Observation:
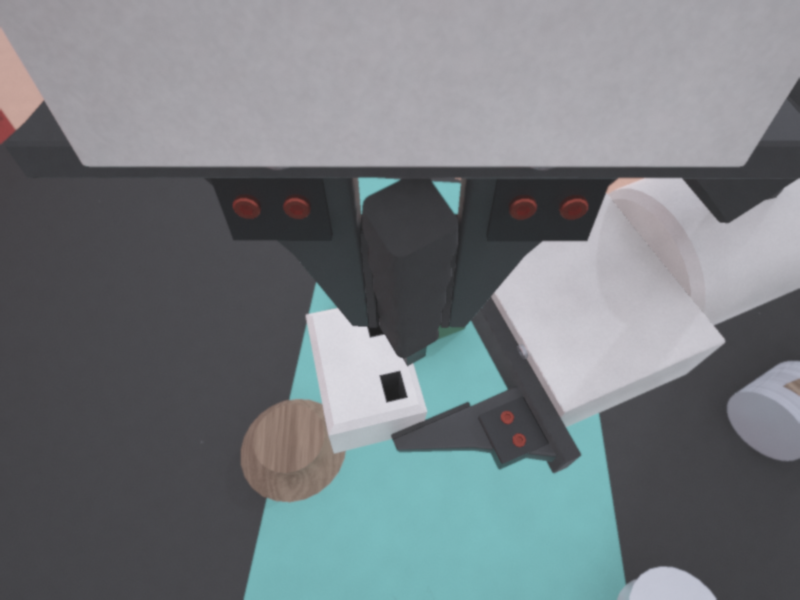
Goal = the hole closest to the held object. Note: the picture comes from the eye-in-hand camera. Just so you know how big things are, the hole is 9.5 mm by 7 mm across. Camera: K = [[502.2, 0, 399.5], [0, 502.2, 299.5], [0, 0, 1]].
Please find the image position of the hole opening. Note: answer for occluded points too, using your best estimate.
(393, 386)
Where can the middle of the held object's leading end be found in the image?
(408, 349)
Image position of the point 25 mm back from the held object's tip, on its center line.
(409, 321)
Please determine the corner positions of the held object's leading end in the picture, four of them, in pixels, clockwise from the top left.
(393, 342), (410, 332), (424, 356), (407, 366)
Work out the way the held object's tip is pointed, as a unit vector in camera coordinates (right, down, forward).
[0.01, 0.35, 0.94]
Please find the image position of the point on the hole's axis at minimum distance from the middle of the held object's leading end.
(396, 350)
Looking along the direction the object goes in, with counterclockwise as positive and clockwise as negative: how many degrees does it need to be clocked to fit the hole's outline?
-15.3°
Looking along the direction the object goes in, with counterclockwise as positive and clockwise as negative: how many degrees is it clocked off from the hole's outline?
15.3°
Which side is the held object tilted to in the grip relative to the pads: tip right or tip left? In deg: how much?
0.0°
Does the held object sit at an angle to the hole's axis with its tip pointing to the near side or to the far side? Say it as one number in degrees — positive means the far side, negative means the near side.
10.0
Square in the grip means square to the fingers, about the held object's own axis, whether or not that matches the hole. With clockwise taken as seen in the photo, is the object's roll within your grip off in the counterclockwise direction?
Yes
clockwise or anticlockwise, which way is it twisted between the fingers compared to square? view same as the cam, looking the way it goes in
anticlockwise
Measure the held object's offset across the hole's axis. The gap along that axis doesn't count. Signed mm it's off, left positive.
-3.4 mm
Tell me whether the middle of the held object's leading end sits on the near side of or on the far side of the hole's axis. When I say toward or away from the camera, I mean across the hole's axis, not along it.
far side
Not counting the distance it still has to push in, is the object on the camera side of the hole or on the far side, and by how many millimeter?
On the far side, 0.9 mm.
